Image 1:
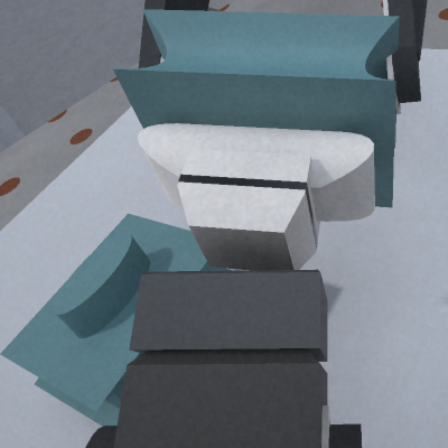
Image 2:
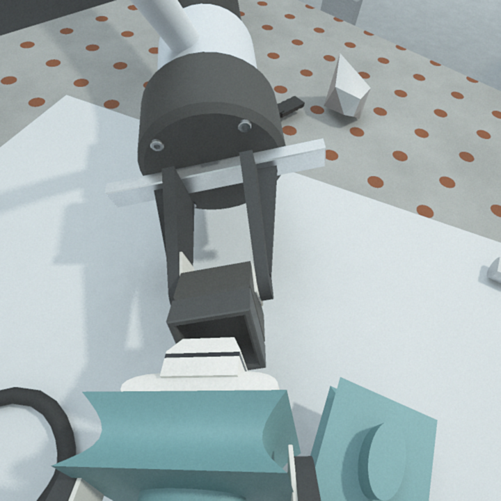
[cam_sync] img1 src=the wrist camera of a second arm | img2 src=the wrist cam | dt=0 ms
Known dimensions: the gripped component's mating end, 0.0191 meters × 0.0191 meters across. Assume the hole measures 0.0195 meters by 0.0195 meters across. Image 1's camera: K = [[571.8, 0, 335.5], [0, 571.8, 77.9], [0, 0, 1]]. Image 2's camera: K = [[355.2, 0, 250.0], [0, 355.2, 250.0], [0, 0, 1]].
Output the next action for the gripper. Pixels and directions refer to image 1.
Tilt the gripped component's tail end 8.3° to the left and 10.6° toward the viewer, pivoting on its leading end. Roll it 2.6° anticlockwise, as seen from its tail end. Shift the gripped component 1 mm to the right and 3 mm away from the viewer. Then guide it straight in.
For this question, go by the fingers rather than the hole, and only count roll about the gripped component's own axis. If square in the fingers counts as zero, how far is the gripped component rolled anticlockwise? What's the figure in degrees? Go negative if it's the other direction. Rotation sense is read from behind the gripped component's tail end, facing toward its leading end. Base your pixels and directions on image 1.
+7.4
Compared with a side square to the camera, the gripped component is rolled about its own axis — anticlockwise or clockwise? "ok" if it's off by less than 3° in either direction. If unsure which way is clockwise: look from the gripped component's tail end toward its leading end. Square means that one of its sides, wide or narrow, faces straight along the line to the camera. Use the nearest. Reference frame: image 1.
Clockwise
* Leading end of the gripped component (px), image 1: (244,251)
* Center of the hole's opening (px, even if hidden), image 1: (245,286)
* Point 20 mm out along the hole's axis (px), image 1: (254,163)
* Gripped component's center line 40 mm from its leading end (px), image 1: (287,61)
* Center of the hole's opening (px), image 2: (218,346)
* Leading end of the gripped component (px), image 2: (214,352)
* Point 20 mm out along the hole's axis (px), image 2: (211,408)
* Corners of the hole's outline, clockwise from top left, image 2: (176,327), (243,316), (257,364), (195,373)
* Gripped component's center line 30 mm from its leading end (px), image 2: (194,476)
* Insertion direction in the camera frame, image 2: [0.00, -0.52, 0.86]
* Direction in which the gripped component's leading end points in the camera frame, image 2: [0.07, -0.69, 0.72]
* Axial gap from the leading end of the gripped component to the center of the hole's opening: 5 mm
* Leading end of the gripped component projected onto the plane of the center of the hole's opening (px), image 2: (215,340)
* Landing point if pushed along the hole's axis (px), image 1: (242,283)
